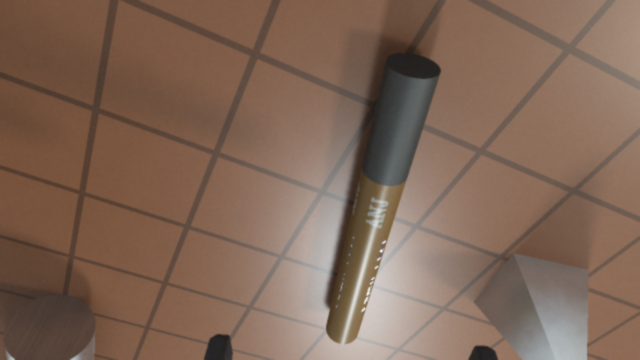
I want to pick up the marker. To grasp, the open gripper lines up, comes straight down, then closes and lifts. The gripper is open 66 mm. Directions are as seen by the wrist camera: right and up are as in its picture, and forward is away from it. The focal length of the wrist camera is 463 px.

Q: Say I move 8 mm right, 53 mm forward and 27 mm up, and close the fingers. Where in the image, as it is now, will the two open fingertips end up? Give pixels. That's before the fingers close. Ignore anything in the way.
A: [277, 228] and [446, 235]

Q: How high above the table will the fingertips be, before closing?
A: 8 mm

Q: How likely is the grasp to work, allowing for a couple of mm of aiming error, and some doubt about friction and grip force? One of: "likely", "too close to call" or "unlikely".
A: too close to call
